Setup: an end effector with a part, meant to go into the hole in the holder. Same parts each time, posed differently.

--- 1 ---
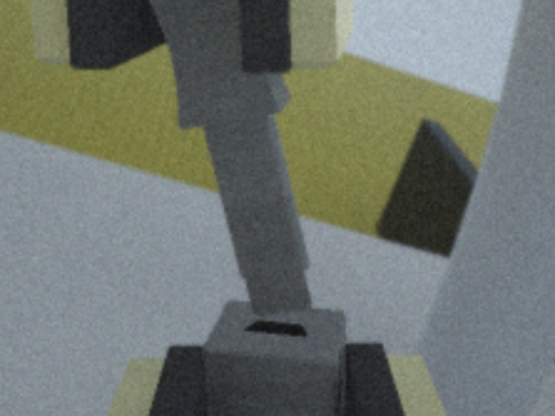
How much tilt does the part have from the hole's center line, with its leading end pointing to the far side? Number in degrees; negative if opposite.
-1
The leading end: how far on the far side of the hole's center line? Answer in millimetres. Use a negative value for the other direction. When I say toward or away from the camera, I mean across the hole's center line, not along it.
-4.2
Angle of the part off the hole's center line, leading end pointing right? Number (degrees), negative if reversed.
12
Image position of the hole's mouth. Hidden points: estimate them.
(277, 328)
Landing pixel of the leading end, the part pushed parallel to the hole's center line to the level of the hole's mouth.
(285, 345)

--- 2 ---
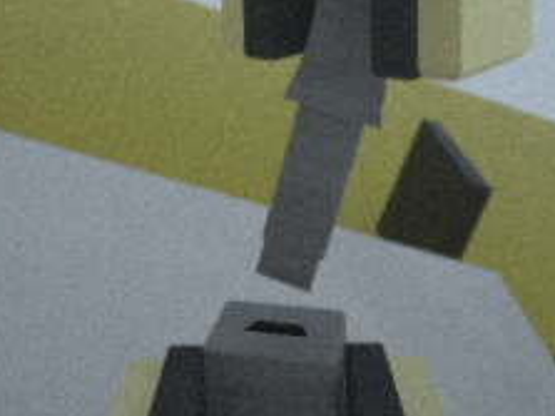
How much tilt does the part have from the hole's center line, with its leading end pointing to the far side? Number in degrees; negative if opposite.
4
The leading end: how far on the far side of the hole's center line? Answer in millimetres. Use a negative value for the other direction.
4.5
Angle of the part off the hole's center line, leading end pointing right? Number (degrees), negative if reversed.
-16
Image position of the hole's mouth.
(277, 328)
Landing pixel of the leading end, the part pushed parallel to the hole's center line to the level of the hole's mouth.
(284, 310)

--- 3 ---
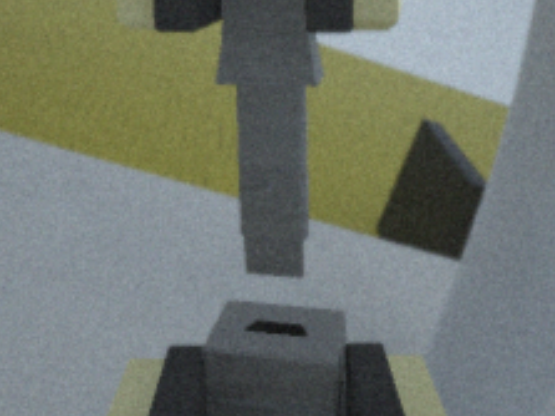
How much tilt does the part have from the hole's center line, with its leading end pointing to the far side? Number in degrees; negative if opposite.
0
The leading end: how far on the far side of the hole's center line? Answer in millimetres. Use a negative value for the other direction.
0.0
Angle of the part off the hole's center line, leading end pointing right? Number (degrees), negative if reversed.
0
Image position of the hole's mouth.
(277, 328)
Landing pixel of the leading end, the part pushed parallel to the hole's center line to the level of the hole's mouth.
(277, 328)
